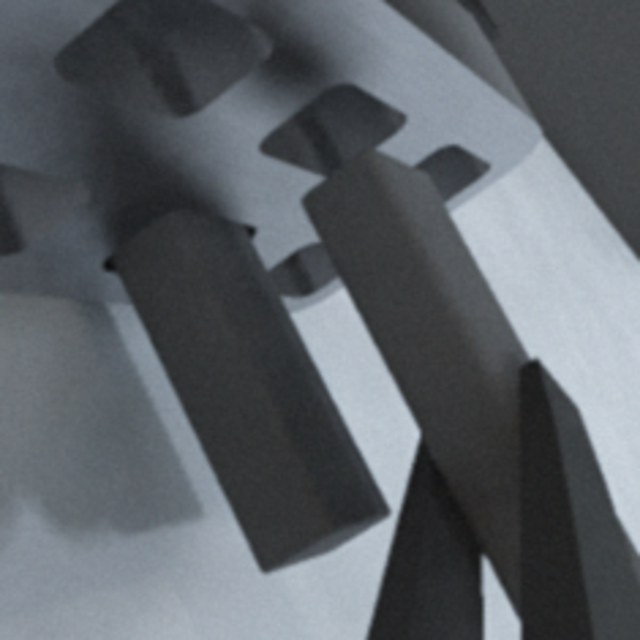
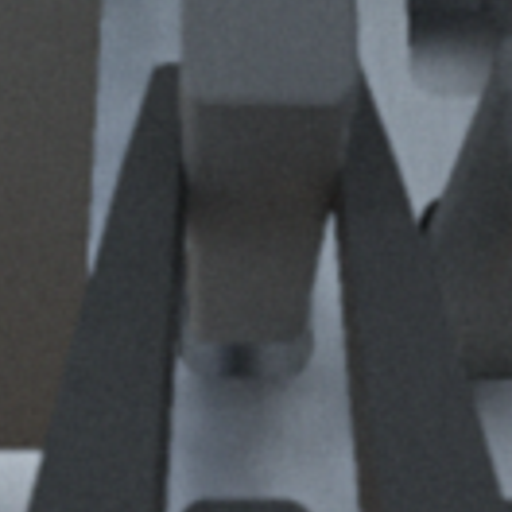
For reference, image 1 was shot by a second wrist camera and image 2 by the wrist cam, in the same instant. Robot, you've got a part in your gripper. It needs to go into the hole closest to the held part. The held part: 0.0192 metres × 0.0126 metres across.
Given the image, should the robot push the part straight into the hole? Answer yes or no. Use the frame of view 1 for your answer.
Yes. It's lined up and straight, so guide it straight in.
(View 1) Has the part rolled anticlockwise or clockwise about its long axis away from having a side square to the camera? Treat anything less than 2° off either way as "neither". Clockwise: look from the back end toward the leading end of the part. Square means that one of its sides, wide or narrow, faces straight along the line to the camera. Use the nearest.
Anticlockwise
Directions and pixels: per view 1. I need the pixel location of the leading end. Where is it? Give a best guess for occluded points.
(365, 186)
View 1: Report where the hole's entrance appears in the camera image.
(336, 133)
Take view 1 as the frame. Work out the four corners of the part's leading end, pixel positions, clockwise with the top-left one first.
(297, 198), (368, 146), (427, 174), (363, 219)
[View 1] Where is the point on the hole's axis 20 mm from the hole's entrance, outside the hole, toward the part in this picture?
(404, 256)
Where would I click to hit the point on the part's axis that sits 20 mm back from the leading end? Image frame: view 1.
(434, 312)
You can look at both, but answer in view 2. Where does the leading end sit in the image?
(247, 260)
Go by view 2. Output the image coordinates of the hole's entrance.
(245, 283)
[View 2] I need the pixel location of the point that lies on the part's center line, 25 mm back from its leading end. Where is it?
(253, 182)
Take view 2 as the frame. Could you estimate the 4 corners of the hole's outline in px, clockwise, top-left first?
(181, 194), (310, 195), (314, 378), (177, 378)
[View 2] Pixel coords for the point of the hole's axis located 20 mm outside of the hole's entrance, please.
(248, 228)
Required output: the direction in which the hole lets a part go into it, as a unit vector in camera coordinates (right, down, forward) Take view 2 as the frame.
[-0.01, 0.47, 0.88]
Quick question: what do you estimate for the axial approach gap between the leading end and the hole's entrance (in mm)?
8.6 mm
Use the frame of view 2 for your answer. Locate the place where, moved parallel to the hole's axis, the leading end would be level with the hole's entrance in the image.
(246, 282)
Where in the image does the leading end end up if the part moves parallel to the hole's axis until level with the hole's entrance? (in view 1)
(337, 134)
